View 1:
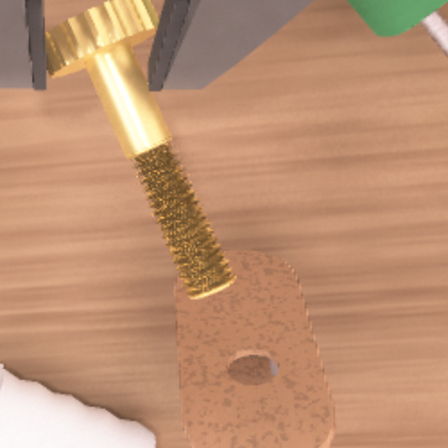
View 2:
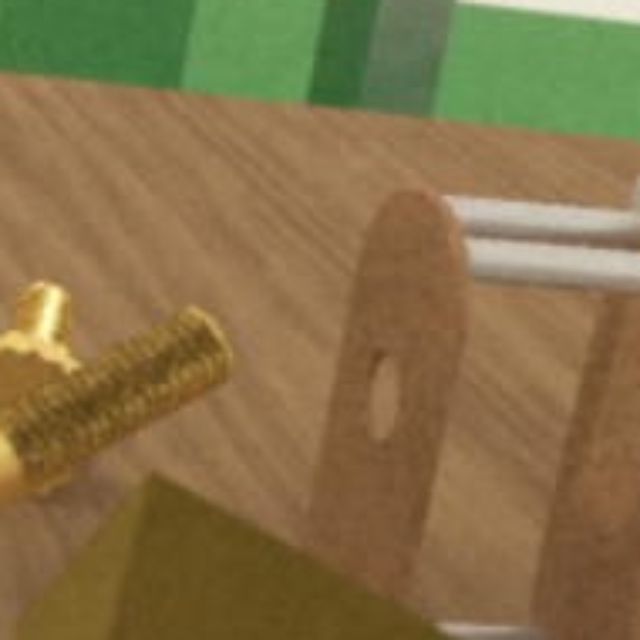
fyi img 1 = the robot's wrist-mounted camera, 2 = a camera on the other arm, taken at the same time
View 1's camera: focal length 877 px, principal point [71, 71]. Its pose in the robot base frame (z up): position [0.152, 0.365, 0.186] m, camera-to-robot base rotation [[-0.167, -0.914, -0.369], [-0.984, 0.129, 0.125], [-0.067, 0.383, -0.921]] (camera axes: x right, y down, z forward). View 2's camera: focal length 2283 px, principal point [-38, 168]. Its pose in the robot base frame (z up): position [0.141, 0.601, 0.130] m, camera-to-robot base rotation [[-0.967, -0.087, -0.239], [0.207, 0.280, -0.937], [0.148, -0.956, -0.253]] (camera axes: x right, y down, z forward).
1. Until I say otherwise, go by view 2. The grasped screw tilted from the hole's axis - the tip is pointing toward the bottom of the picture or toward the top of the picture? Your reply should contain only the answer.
Up
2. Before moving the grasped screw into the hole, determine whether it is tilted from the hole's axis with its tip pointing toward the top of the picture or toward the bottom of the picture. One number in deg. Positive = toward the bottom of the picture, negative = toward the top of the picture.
-29
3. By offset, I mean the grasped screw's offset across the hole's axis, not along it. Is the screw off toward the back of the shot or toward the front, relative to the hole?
Toward the front
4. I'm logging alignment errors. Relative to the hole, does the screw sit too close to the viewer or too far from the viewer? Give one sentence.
It sits too close to the viewer.
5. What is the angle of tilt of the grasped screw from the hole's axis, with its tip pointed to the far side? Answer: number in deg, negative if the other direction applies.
9
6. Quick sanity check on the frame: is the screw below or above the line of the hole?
Above
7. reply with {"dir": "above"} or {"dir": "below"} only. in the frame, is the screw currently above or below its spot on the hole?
{"dir": "above"}
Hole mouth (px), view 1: [252, 366]
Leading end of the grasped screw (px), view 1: [212, 289]
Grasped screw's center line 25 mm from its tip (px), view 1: [157, 166]
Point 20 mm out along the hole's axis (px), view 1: [243, 286]
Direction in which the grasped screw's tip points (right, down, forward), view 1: [0.40, 0.91, -0.10]
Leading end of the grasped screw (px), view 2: [207, 344]
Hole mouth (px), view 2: [379, 396]
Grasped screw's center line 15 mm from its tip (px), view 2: [102, 401]
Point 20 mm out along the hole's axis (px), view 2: [224, 385]
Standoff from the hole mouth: 25 mm
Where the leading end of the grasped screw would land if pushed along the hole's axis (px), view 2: [410, 359]
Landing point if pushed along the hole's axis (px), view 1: [226, 394]
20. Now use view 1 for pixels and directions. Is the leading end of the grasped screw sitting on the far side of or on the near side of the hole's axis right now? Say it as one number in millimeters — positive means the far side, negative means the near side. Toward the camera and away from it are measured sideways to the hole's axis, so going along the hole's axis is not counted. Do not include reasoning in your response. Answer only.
-7
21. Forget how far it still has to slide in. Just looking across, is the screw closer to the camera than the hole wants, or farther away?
closer
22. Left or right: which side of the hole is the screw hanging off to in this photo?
left
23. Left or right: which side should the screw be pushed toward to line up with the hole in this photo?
right
